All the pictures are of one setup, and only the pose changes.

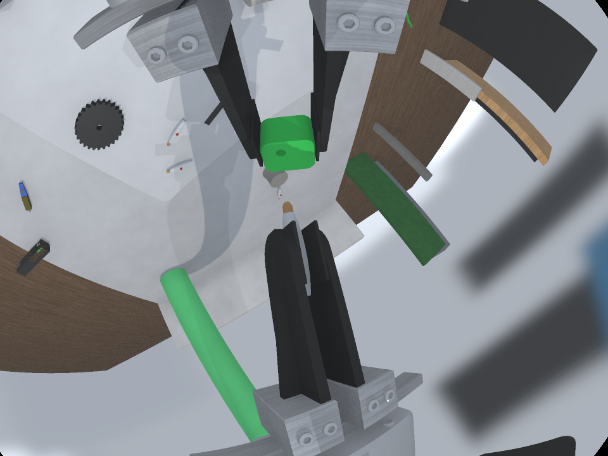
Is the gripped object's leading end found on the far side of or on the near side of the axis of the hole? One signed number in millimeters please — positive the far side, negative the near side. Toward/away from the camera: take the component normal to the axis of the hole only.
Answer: 1.9
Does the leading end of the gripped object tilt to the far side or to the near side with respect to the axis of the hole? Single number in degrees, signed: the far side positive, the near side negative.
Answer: -3
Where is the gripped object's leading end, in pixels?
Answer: [286, 202]
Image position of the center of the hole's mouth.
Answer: [280, 152]
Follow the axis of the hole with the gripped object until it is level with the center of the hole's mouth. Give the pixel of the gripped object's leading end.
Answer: [283, 155]
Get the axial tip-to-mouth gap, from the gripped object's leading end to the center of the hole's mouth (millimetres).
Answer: 23.2 mm

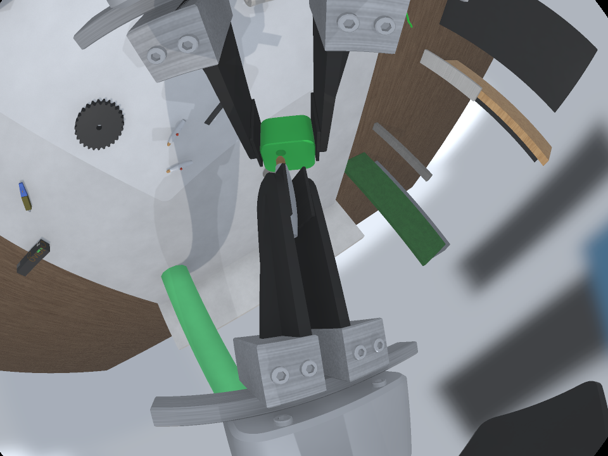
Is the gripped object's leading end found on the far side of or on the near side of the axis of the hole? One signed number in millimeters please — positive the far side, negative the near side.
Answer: 1.0
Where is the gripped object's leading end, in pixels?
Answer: [280, 157]
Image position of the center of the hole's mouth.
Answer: [280, 152]
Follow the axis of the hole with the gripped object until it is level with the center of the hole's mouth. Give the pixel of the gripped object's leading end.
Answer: [279, 154]
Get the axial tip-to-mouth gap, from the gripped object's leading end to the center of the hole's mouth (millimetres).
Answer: 1.7 mm

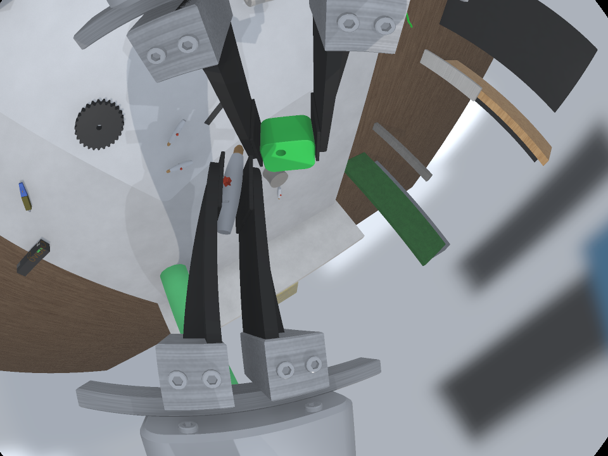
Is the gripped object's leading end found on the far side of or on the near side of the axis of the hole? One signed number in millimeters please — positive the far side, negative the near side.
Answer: -6.1
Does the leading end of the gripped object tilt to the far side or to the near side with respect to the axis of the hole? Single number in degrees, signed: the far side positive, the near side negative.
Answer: -3
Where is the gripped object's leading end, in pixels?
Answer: [239, 146]
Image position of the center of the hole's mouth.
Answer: [280, 152]
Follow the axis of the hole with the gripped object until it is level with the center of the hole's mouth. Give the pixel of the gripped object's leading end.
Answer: [239, 143]
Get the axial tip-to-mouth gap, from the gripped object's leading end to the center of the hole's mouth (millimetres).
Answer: 1.7 mm

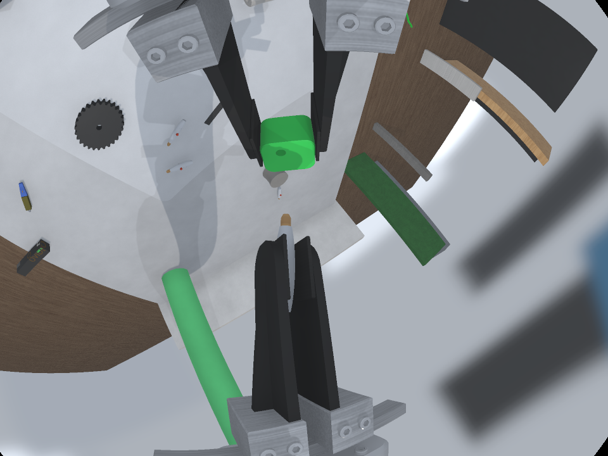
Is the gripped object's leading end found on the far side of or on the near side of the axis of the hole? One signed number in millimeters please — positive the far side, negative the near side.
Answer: 2.1
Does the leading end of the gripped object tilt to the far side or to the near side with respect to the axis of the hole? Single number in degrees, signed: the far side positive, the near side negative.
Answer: -5
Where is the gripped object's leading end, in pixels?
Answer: [286, 214]
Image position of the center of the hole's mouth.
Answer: [280, 152]
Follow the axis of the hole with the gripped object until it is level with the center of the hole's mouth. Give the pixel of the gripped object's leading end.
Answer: [282, 155]
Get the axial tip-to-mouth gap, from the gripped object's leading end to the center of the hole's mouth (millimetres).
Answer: 28.1 mm

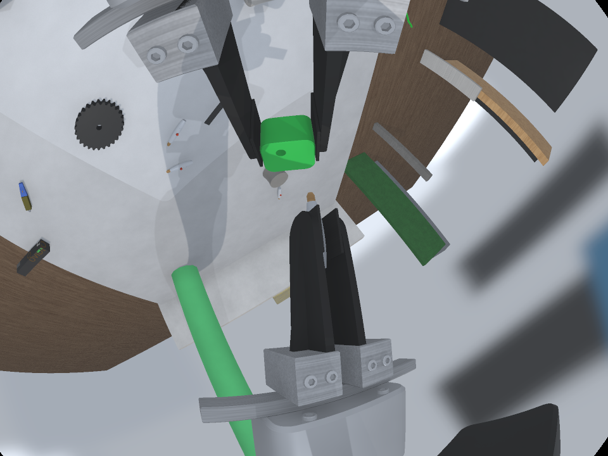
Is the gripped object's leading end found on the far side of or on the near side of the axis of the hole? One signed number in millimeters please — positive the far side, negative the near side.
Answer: 18.9
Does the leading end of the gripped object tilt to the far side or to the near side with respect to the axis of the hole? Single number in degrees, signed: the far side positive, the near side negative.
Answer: -7
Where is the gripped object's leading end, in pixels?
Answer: [310, 193]
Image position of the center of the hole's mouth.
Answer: [280, 152]
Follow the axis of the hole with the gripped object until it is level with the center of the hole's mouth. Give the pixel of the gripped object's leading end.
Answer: [308, 174]
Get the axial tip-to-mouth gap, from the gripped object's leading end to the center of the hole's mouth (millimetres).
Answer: 10.4 mm

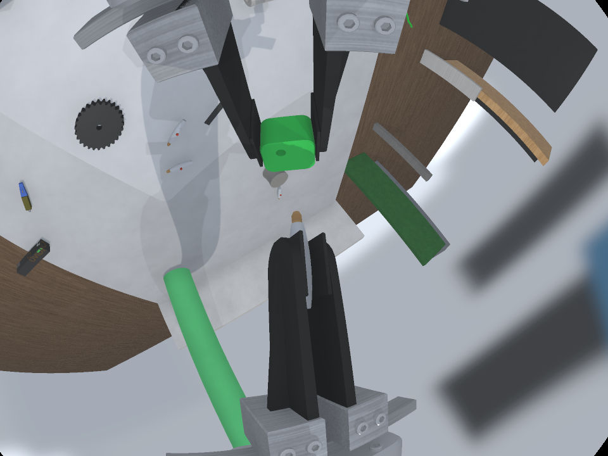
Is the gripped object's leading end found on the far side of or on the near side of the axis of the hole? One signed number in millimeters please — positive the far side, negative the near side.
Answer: 2.2
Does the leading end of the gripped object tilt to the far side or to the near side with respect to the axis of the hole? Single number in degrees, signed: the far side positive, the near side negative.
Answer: 0
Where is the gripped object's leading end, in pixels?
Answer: [296, 212]
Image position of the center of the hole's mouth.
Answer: [280, 152]
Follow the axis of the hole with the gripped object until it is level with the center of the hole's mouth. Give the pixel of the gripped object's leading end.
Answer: [291, 155]
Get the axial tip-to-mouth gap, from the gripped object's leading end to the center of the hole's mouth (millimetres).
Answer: 27.3 mm
